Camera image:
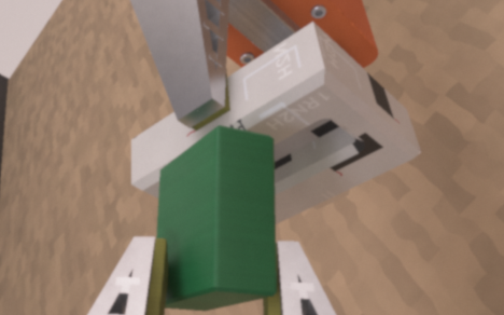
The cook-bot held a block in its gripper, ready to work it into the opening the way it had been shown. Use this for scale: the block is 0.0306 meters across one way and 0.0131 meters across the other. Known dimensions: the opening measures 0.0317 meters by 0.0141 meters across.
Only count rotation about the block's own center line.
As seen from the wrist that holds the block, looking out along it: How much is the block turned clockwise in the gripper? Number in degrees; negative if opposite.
+26

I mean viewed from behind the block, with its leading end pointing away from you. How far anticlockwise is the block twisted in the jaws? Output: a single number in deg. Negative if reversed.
-26

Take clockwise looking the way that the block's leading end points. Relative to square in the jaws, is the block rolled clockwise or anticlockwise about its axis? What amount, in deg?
26° clockwise

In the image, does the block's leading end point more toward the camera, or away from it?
away
